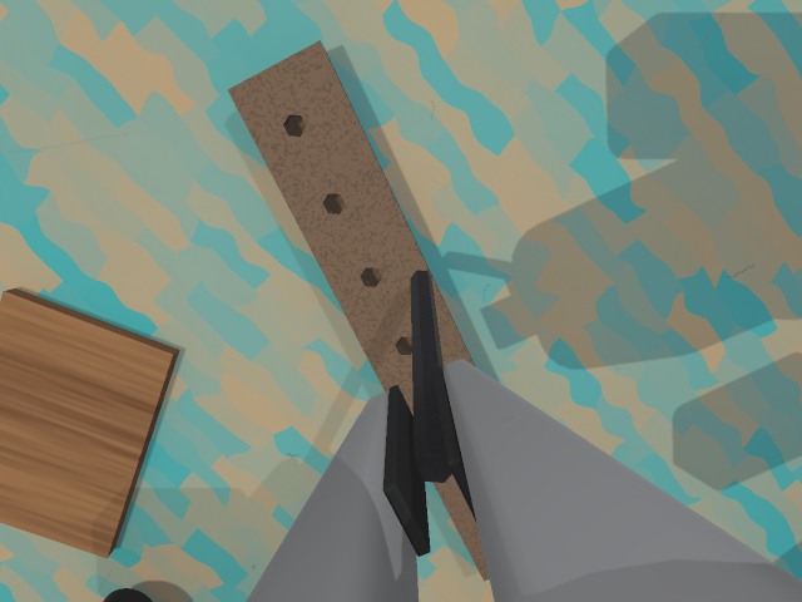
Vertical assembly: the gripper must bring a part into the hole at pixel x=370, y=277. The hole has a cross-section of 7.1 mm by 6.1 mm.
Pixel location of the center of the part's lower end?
(421,279)
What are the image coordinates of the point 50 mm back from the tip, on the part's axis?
(427,366)
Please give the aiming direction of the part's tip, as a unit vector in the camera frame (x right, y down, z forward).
[0.01, -0.40, 0.92]
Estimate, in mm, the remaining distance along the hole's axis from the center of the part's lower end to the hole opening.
Can't tell exactly from nearly end-on: about 0 to 16 mm. A side view would settle it.
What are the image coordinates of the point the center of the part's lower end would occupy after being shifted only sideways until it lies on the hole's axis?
(368,283)
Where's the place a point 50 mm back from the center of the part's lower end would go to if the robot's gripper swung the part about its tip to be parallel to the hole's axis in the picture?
(431,323)
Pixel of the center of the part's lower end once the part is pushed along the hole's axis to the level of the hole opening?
(419,272)
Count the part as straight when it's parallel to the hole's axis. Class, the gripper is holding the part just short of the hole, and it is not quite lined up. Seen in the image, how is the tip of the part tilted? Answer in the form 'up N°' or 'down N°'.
up 11°
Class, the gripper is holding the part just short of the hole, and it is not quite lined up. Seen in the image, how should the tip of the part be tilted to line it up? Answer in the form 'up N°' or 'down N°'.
down 11°
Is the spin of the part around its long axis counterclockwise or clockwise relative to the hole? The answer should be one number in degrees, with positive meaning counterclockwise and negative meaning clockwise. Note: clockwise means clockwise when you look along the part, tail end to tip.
-1
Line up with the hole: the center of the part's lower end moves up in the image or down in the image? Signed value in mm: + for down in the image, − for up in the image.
1.4
